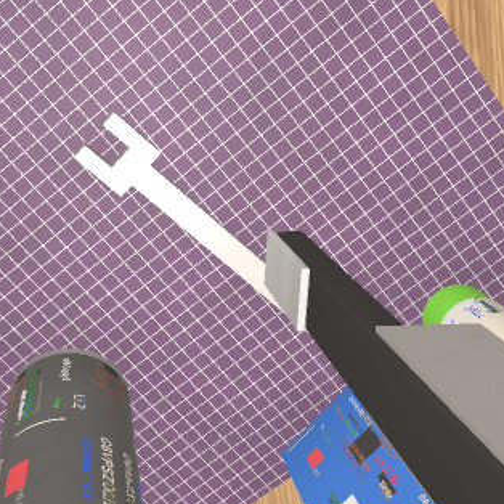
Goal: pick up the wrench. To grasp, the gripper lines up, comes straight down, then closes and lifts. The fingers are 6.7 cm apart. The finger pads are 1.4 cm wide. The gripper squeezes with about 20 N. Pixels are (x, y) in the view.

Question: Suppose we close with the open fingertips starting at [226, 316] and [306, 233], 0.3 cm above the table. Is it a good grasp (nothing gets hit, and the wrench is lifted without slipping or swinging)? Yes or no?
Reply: Yes
